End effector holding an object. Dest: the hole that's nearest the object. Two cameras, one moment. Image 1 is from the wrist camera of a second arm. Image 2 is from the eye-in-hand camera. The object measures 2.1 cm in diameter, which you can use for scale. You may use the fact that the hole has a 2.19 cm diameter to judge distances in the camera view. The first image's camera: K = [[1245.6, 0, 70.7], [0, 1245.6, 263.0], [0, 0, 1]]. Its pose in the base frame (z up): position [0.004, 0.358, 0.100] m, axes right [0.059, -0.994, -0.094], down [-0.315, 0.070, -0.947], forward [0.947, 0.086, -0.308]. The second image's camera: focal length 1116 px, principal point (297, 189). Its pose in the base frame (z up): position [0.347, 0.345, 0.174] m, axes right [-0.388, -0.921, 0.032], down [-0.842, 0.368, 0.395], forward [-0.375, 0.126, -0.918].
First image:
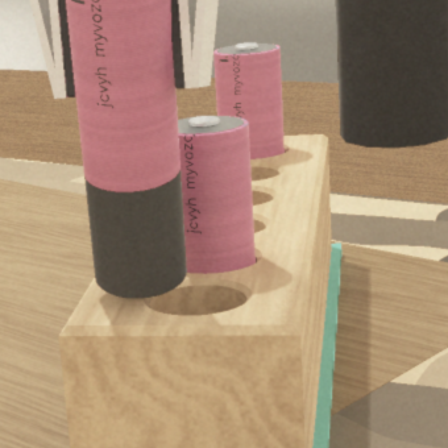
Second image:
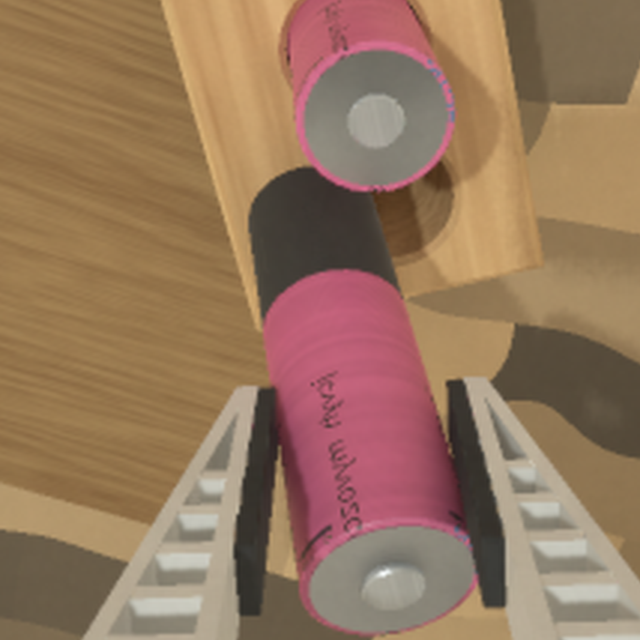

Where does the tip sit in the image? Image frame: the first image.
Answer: (140, 275)

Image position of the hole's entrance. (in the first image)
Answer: (197, 296)

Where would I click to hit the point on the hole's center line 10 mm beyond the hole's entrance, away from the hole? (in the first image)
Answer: (194, 254)

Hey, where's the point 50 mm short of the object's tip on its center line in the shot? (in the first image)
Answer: (123, 70)

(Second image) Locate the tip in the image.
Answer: (311, 217)

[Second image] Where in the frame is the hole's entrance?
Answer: (390, 203)

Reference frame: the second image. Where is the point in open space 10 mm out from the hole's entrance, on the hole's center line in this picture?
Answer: (397, 228)

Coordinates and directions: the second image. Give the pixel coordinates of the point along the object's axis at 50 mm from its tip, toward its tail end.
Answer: (362, 447)

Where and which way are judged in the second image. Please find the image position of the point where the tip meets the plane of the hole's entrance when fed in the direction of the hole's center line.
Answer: (310, 206)

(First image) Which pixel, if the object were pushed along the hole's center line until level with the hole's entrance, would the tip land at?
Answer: (142, 292)

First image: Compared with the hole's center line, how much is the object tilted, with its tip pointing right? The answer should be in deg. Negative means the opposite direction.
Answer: 0

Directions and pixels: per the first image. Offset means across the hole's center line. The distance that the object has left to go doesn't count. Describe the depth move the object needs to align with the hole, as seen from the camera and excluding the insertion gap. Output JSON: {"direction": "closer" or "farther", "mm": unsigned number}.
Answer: {"direction": "closer", "mm": 5}

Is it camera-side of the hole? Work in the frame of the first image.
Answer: No.

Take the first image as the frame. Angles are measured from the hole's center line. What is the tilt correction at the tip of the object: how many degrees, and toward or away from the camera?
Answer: 12° toward the camera

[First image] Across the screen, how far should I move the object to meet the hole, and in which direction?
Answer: 12 mm to the right
